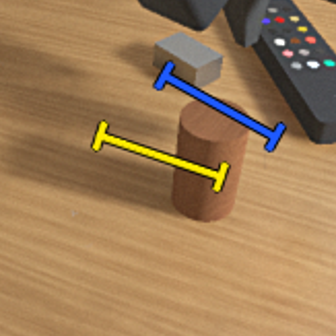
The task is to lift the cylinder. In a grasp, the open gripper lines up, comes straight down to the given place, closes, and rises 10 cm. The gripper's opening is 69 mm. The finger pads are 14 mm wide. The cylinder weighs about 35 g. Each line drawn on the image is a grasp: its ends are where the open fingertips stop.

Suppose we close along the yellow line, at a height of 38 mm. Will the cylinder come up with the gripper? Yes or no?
No
